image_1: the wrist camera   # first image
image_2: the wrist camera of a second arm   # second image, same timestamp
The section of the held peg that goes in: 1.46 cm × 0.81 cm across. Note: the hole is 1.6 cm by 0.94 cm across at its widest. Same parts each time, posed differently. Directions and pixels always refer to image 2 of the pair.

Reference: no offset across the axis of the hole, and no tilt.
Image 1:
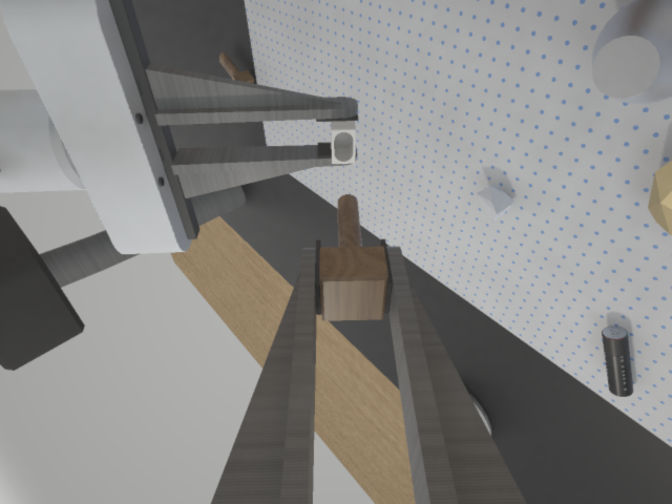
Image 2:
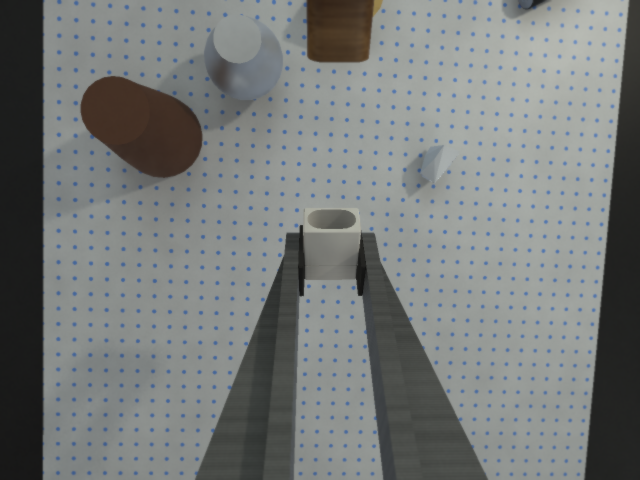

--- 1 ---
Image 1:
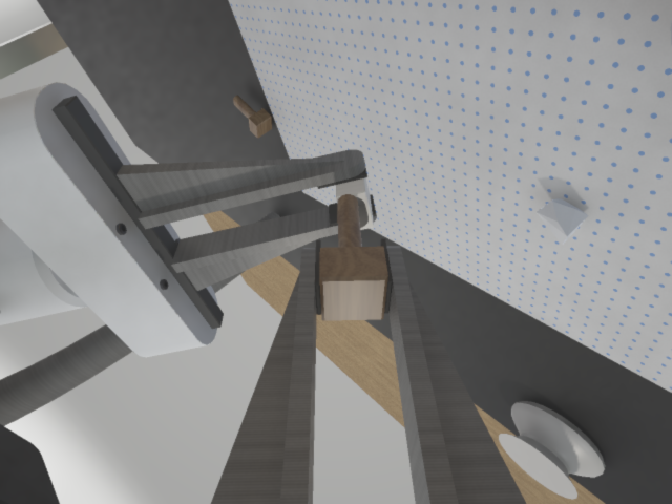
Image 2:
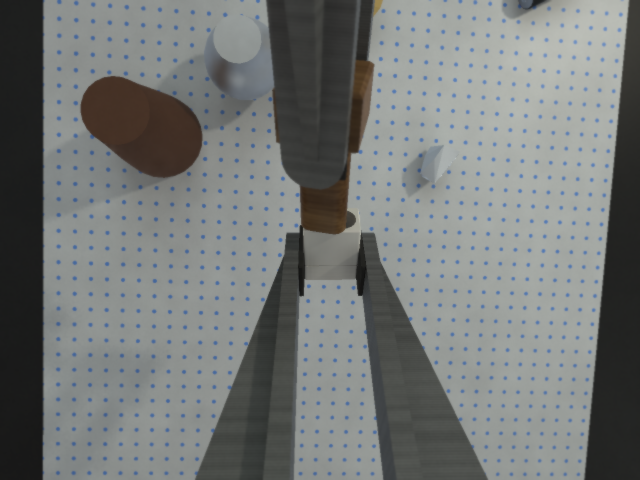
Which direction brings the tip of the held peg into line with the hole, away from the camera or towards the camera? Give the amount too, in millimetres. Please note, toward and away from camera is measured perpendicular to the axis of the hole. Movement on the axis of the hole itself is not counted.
Away, 2.8 mm
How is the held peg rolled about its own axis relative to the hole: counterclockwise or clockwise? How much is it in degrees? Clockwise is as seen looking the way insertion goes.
Clockwise, 13.2°
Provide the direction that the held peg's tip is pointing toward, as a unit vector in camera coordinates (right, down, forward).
[-0.01, 0.71, 0.70]
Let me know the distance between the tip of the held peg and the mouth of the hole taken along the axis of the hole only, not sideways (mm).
0.1 mm

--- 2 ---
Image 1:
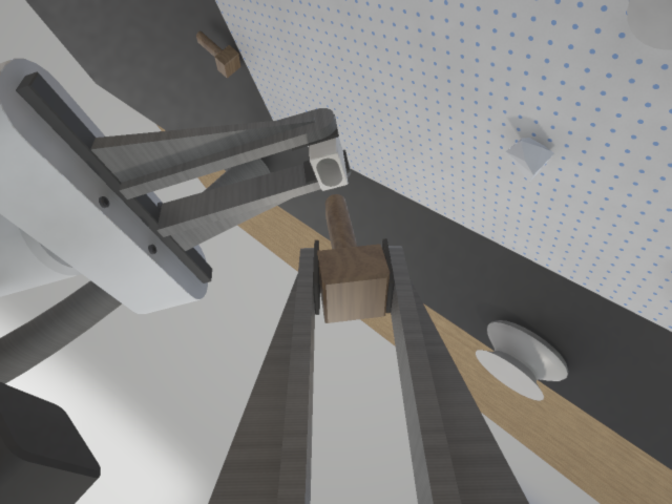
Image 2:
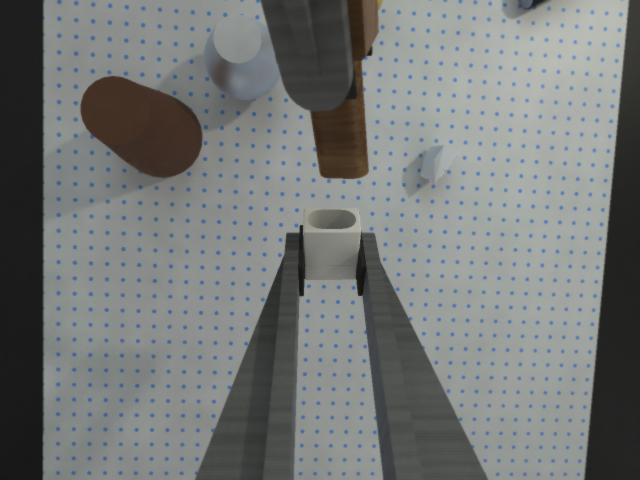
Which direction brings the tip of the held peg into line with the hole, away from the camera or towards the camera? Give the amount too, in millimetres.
Towards, 0.3 mm
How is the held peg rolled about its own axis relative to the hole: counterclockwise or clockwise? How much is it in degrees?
Clockwise, 14.7°
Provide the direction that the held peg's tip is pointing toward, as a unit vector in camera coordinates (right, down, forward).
[0.14, 0.76, 0.63]
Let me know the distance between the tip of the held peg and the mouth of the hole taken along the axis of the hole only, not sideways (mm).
18.6 mm

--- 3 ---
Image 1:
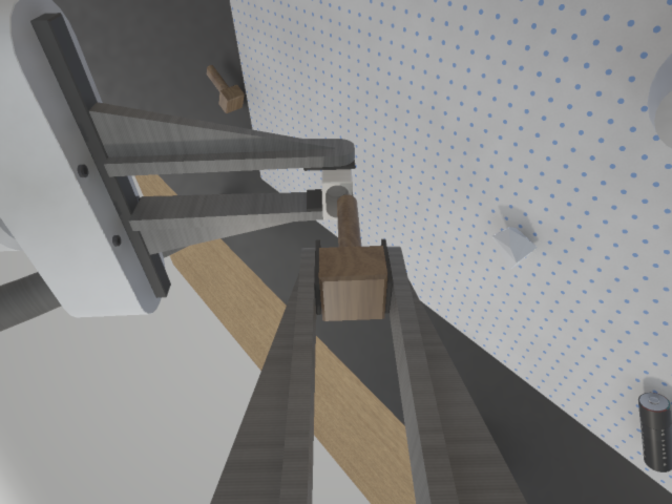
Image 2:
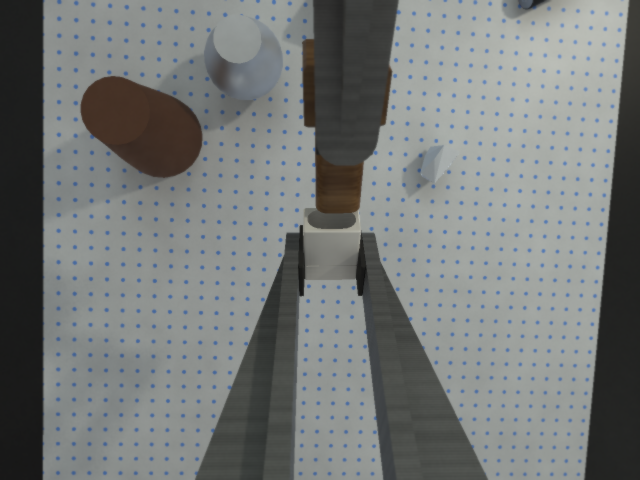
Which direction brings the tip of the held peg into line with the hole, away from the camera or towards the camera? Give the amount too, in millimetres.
Towards, 4.0 mm
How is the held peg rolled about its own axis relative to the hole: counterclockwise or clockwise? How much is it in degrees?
Counterclockwise, 1.2°
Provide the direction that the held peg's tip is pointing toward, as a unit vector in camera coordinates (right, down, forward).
[0.00, 0.72, 0.70]
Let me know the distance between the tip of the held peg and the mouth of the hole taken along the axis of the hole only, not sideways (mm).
2.6 mm

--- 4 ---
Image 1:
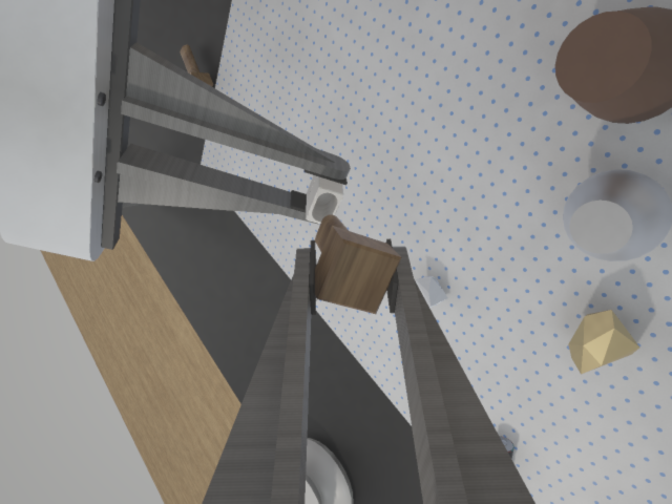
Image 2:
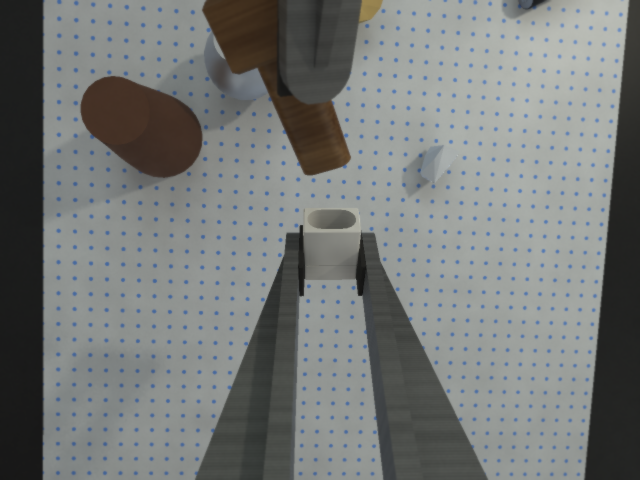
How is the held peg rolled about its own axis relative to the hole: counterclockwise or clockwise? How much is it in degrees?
Clockwise, 2.9°
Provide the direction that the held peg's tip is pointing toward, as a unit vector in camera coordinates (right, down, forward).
[0.34, 0.72, 0.61]
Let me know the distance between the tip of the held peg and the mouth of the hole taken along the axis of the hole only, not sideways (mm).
21.1 mm
